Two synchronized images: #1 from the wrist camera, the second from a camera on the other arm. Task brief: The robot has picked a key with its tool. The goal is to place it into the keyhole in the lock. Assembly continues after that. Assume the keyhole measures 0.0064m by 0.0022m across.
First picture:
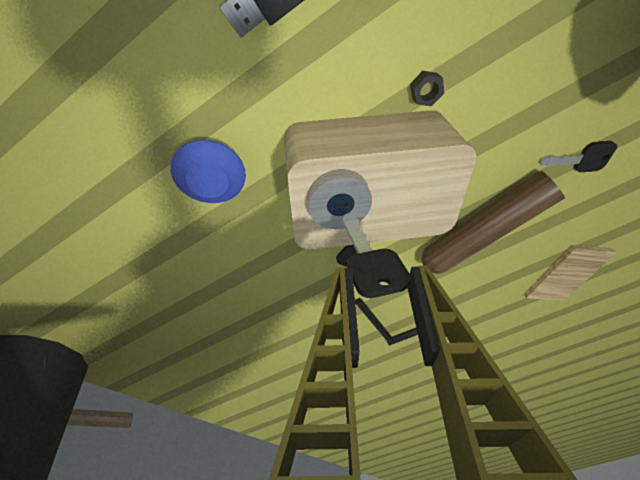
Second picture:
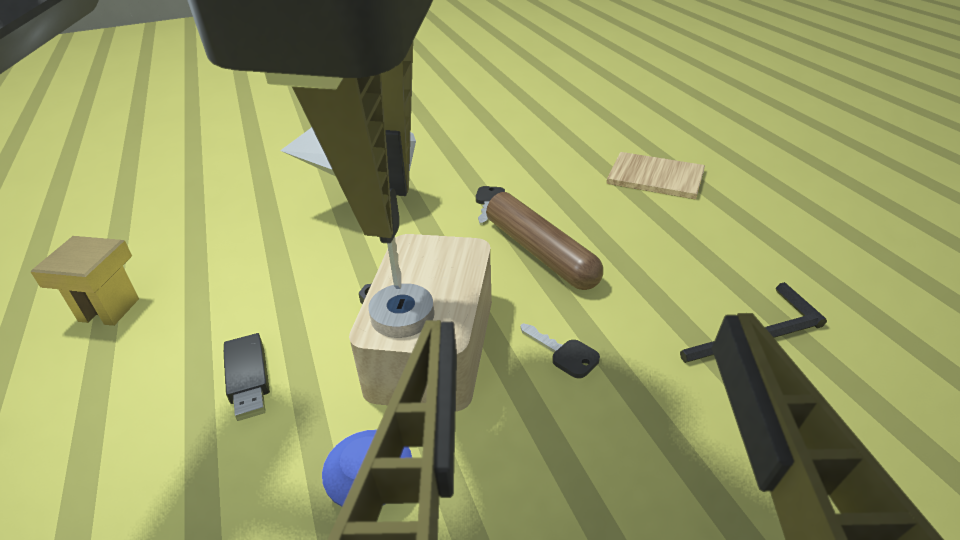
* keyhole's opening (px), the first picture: (340, 205)
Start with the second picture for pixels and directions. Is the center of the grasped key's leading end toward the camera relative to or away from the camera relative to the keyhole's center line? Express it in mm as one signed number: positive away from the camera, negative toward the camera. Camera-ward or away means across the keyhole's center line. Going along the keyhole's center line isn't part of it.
2
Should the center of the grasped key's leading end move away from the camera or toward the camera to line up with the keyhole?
toward
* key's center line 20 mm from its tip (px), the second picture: (392, 245)
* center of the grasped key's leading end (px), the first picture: (347, 215)
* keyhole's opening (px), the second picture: (400, 303)
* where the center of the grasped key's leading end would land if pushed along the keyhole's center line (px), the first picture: (344, 204)
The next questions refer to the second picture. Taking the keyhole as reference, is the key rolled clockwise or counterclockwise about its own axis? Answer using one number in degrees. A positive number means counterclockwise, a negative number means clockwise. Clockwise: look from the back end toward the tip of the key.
0
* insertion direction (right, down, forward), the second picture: [0.03, 0.78, 0.62]
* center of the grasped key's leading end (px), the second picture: (398, 287)
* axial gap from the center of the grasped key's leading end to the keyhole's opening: 8 mm
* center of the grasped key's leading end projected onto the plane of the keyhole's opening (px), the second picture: (401, 301)
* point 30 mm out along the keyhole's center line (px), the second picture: (392, 246)
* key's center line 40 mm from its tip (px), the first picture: (385, 286)
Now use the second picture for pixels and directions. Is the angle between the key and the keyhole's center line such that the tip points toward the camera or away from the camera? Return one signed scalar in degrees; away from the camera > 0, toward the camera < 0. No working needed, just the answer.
-8
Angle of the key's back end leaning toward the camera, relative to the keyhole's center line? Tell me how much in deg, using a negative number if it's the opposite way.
-8
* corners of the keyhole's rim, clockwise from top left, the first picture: (333, 203), (348, 202), (348, 206), (333, 207)
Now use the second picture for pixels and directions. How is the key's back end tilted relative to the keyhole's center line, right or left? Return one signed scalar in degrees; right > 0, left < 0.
0
